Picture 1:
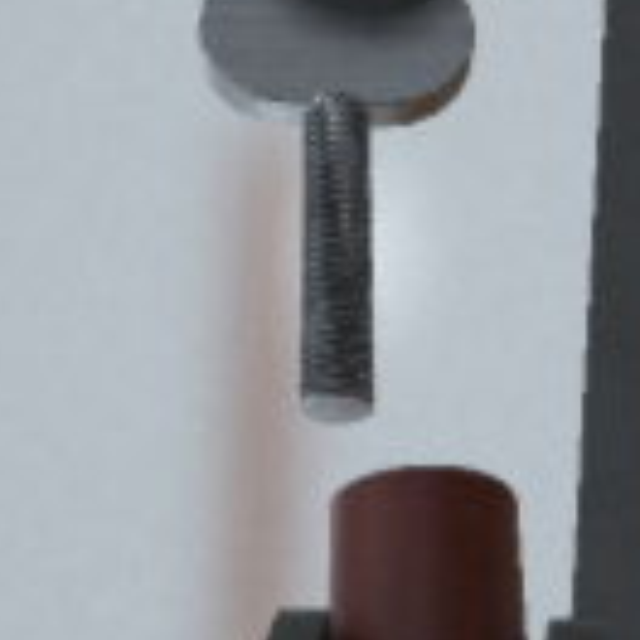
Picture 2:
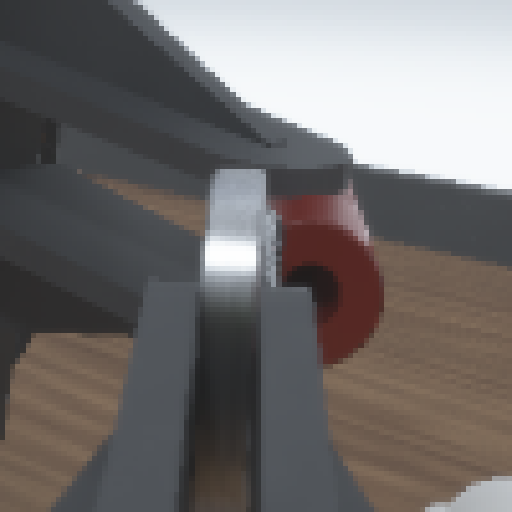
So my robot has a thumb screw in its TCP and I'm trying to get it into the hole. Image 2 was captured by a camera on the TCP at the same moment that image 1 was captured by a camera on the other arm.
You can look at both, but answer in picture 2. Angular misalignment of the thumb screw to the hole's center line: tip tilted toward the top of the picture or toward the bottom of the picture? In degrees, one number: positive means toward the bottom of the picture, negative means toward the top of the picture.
1

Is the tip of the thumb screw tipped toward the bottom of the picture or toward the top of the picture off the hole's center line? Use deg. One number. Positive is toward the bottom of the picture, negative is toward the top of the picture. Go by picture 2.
1

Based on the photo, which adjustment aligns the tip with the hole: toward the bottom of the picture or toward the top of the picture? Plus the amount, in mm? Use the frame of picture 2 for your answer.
Down, 7.3 mm

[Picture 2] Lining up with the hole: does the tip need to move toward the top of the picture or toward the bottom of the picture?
Down

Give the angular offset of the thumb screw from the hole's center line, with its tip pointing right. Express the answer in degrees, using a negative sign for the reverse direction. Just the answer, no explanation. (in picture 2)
3

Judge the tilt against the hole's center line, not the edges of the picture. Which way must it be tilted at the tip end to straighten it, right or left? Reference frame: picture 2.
left

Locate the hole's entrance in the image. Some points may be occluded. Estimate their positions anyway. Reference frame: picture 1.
(423, 500)

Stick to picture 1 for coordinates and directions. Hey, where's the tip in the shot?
(337, 411)

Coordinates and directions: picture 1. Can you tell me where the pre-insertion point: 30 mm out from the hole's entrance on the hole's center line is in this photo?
(414, 190)

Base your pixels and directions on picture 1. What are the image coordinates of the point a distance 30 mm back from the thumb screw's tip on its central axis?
(337, 95)

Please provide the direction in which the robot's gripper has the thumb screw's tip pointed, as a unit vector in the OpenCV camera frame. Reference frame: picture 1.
[0.05, 0.87, -0.50]

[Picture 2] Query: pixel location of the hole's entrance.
(310, 294)

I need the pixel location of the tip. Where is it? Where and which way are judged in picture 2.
(254, 232)

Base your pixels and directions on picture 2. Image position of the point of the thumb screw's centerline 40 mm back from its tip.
(226, 363)

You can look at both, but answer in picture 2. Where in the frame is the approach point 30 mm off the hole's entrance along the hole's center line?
(327, 401)

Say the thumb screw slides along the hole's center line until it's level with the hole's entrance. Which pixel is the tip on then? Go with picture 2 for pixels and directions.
(253, 220)

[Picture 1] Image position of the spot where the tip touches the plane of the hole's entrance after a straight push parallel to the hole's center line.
(337, 469)

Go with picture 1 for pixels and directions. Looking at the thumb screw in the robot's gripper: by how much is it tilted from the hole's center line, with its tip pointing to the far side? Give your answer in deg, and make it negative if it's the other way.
3

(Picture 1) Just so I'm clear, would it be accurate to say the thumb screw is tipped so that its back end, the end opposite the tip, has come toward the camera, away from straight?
Yes
